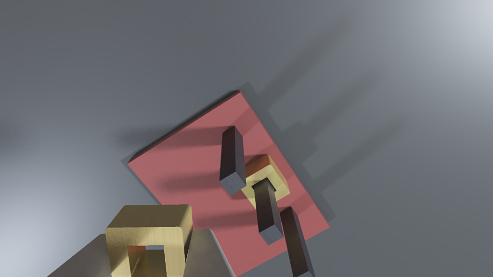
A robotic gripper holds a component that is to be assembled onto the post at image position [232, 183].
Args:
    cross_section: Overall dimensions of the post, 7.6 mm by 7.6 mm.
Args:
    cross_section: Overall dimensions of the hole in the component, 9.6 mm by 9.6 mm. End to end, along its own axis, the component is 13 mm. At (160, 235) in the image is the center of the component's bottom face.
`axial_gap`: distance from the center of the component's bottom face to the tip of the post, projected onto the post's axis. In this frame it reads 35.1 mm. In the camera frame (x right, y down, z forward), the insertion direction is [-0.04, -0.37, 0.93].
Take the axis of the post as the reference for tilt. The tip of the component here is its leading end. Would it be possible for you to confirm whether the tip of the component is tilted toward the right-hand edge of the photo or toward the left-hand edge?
It is tilted toward the right-hand edge.

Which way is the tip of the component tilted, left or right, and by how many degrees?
Right, 5 degrees

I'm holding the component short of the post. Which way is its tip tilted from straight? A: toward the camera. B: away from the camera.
B

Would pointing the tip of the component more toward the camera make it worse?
No

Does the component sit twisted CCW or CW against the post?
It sits twisted 31° CW.

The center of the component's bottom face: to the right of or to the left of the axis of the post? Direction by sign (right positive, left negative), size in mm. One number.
-21.7

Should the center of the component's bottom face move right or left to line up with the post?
right

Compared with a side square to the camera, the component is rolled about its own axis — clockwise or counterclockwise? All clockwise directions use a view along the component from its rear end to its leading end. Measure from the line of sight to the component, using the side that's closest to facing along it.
counterclockwise
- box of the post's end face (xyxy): [219, 171, 246, 195]
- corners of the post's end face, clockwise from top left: (219, 181), (235, 171), (246, 186), (230, 195)
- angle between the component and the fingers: 4°
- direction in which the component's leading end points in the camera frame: [0.03, -0.27, 0.96]
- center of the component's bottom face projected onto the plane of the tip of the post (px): (176, 179)
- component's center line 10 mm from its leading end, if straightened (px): (153, 257)
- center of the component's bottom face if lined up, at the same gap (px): (233, 240)
